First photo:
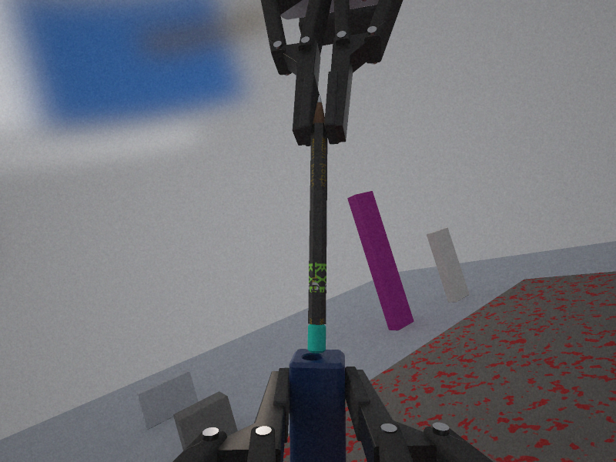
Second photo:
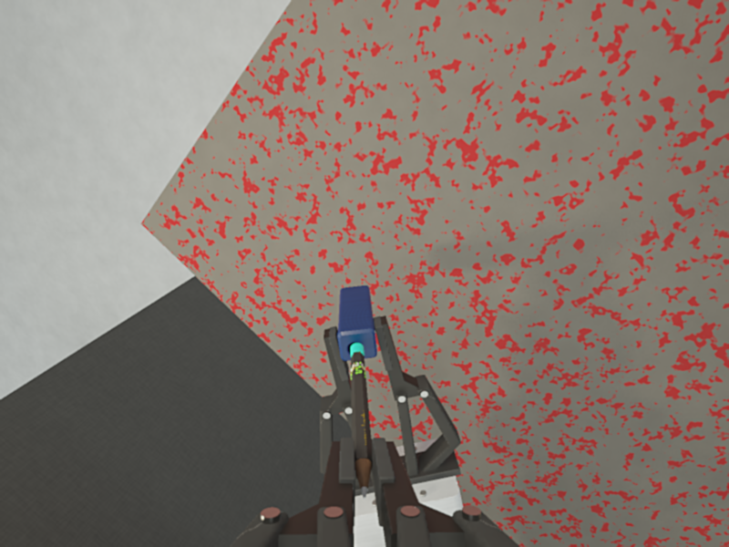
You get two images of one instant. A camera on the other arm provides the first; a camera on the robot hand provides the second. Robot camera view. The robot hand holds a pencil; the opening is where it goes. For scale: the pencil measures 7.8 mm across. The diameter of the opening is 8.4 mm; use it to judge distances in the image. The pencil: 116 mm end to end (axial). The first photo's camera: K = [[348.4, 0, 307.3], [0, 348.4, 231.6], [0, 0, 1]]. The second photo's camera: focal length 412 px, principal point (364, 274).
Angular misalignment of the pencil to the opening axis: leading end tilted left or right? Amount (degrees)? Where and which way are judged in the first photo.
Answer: Left, 1 degree

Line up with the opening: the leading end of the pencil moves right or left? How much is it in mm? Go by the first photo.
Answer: Left, 2 mm

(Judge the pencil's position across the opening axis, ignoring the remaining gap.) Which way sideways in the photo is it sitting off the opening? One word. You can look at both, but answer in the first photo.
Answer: right

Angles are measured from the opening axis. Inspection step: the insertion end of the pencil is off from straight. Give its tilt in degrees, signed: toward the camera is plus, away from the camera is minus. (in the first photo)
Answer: 7°

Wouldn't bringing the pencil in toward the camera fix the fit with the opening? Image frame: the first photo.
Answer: Yes
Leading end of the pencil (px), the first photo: (316, 351)
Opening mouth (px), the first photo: (312, 356)
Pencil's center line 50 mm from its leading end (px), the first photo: (318, 235)
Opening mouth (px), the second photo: (354, 348)
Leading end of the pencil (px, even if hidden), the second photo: (357, 348)
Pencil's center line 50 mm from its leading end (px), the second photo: (359, 391)
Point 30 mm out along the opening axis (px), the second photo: (355, 378)
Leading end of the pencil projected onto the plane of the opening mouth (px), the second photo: (357, 346)
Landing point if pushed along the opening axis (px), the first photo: (316, 355)
